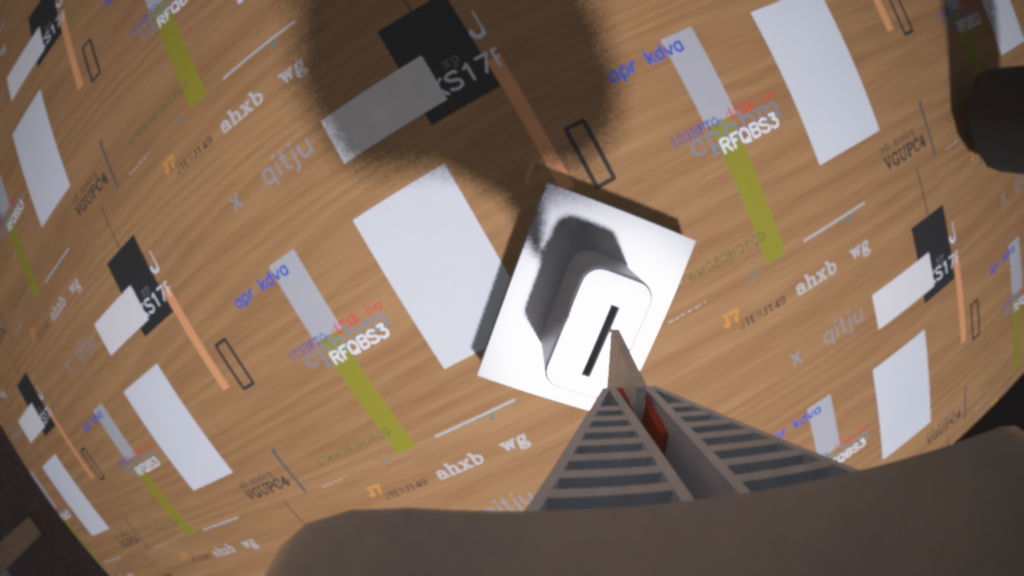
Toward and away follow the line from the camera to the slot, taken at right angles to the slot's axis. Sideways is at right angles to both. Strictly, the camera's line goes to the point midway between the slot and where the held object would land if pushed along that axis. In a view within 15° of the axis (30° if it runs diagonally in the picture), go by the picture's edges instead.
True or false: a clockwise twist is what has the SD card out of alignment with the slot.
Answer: False
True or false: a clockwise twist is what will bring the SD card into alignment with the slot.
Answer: True
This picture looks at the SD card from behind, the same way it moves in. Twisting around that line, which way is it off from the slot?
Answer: Counterclockwise.
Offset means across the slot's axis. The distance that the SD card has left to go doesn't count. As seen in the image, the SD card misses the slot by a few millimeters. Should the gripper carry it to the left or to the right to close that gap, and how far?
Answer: To the right, 0.9 mm
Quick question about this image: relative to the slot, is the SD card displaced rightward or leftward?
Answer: It's displaced leftward.
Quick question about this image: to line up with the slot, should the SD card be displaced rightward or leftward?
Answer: It should be displaced rightward.
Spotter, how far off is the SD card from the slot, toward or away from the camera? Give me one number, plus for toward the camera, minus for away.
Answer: +4.4 mm
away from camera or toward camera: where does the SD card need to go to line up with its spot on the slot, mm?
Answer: away from camera, 4.4 mm
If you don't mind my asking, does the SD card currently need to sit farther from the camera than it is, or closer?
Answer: farther
